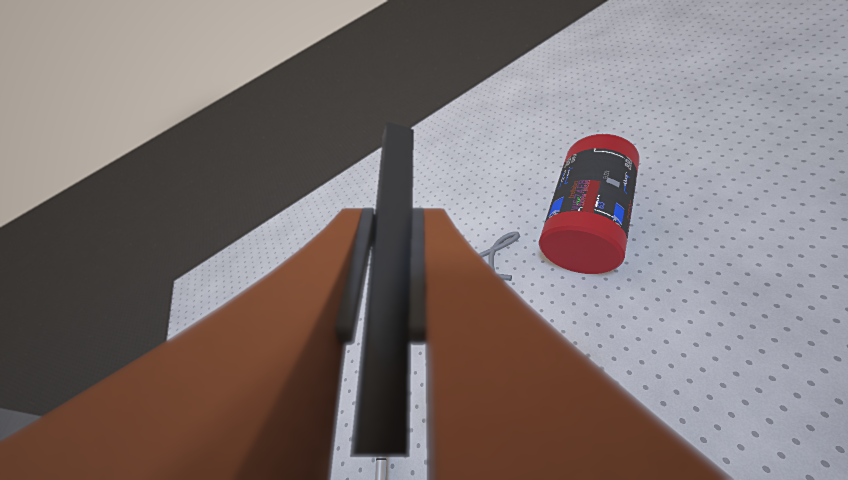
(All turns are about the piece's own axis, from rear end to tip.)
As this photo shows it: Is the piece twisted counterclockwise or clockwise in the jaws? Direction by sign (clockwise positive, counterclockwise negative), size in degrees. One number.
19
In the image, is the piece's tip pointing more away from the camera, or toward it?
away
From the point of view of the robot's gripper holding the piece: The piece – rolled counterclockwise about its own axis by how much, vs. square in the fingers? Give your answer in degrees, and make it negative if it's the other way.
-19
